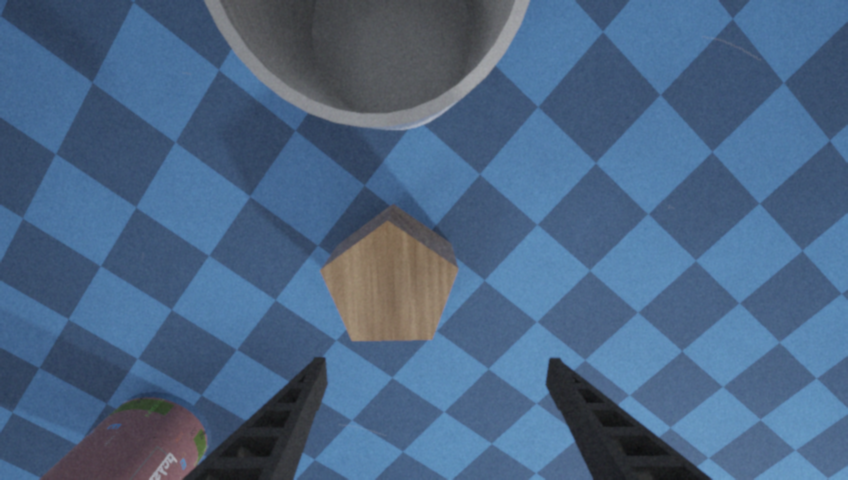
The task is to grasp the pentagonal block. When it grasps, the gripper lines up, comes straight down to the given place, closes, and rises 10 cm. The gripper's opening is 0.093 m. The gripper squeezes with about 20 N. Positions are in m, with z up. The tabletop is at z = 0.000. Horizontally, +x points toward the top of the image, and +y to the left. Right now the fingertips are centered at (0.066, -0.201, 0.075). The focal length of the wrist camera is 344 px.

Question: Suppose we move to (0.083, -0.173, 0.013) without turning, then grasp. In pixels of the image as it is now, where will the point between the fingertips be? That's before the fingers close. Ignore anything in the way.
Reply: (384, 275)

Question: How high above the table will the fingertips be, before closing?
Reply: 0.013 m

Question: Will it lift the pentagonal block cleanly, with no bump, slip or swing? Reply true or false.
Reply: true

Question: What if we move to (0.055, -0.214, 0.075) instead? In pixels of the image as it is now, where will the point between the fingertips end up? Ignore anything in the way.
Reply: (467, 390)

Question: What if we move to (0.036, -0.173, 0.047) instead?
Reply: (381, 383)

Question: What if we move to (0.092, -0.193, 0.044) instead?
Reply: (419, 283)

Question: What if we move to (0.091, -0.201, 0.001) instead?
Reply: (431, 254)
